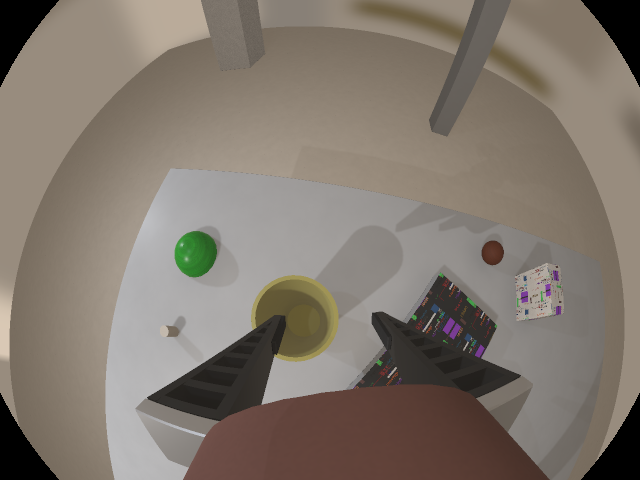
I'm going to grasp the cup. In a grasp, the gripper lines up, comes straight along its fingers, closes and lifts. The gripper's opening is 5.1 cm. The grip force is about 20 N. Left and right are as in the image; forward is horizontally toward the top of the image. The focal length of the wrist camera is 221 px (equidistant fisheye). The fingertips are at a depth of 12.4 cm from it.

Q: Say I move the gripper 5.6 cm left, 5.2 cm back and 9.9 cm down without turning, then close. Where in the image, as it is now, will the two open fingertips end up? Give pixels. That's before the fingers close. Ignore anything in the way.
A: (247, 367) and (295, 369)

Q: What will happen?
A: The fingers miss it, and close on air.

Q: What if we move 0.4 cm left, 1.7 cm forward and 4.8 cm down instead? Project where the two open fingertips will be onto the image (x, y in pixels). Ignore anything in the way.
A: (289, 300) and (352, 299)

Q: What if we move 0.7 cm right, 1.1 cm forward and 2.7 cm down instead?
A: (301, 307) and (372, 304)

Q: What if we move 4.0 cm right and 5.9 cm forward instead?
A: (349, 229) and (419, 228)

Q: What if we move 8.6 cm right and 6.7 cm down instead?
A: (391, 319) and (438, 313)

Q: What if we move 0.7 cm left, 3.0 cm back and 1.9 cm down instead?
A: (279, 364) and (355, 362)

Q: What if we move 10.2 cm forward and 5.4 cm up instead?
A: (284, 121) and (373, 121)

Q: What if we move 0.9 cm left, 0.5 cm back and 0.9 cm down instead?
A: (273, 328) and (353, 326)

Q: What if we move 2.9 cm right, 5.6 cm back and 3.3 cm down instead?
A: (331, 393) and (398, 386)
